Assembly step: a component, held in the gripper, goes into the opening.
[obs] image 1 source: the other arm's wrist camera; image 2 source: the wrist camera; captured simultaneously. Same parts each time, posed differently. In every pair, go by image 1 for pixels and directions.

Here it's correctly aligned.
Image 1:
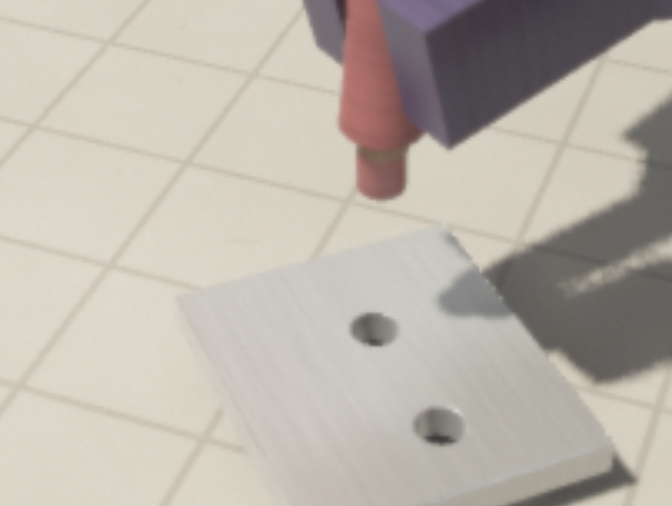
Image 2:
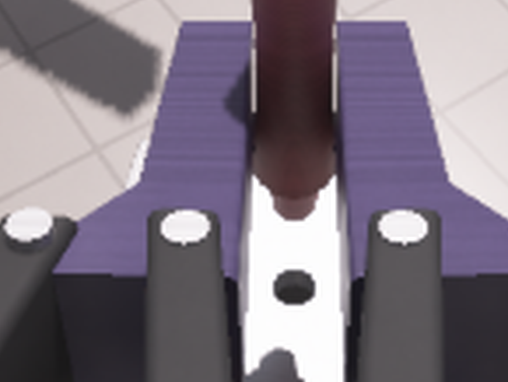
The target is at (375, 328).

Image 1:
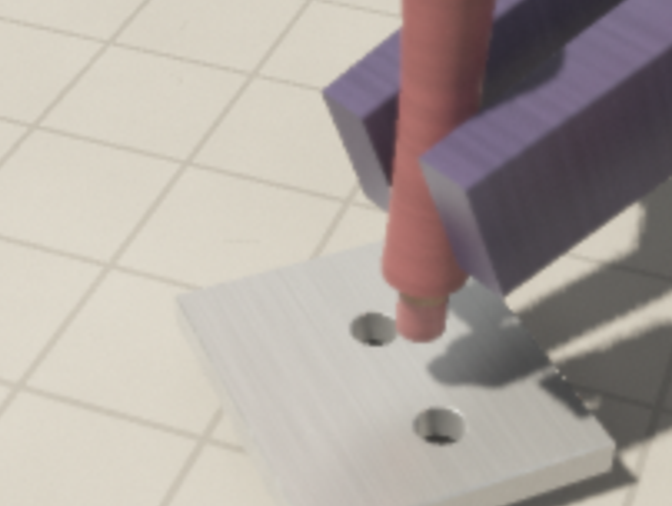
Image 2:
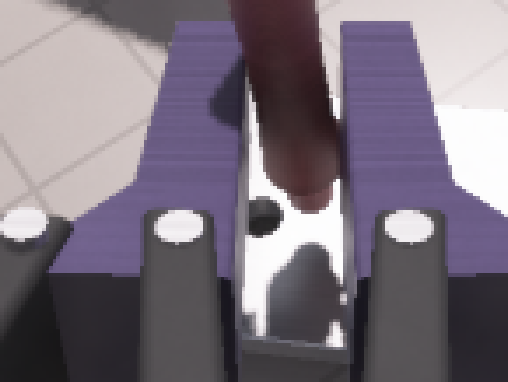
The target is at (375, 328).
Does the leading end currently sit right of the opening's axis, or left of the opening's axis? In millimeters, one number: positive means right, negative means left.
6.2

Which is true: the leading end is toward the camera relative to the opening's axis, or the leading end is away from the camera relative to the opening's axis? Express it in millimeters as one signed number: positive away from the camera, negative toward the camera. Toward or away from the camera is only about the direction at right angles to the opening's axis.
-10.2

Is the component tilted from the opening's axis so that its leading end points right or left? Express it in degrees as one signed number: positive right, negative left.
-1

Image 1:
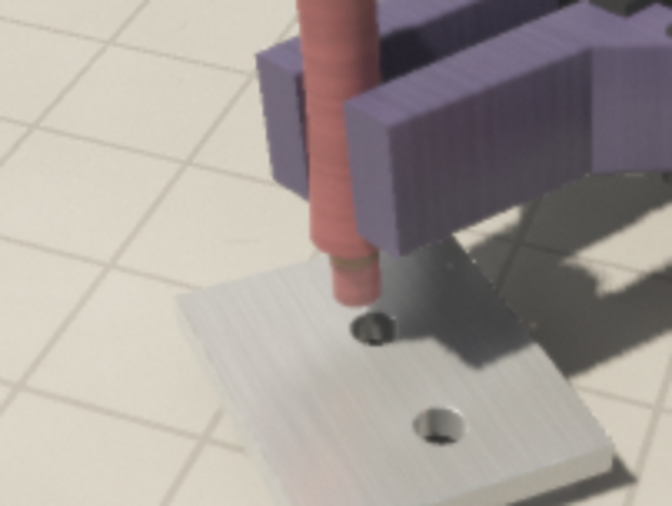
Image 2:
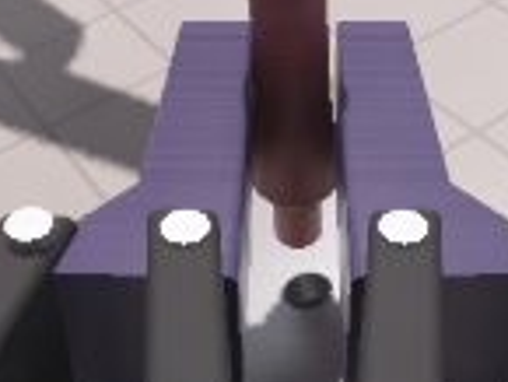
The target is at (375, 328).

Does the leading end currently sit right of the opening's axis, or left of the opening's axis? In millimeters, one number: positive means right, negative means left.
-2.7

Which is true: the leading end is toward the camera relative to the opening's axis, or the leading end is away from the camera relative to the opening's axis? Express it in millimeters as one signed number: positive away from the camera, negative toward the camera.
-2.2

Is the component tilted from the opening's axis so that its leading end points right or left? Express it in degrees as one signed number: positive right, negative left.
5

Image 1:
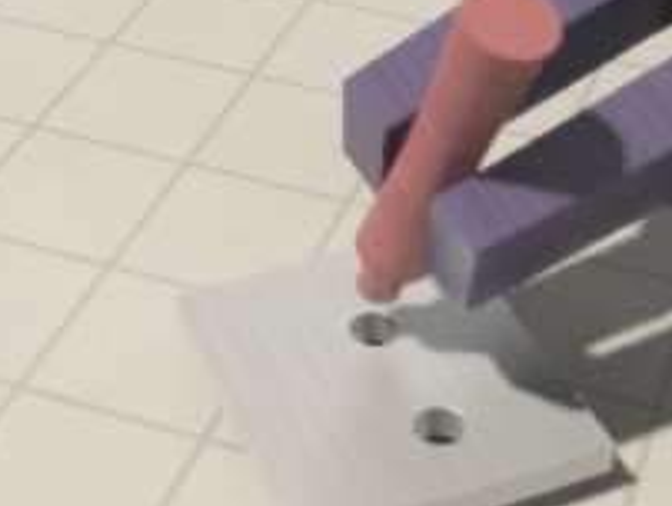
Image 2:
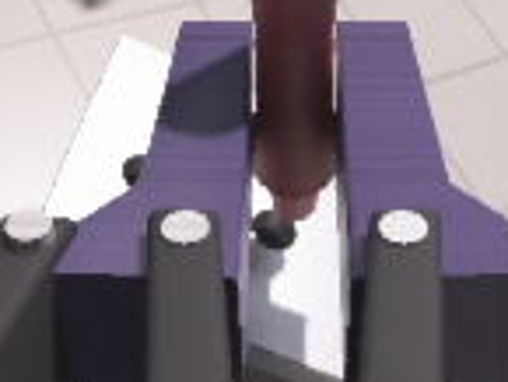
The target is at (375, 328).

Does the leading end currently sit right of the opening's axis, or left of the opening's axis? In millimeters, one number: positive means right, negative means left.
0.1

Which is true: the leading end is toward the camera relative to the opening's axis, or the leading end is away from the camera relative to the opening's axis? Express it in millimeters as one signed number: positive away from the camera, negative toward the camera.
0.1

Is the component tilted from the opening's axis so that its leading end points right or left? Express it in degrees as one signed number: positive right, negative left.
-14
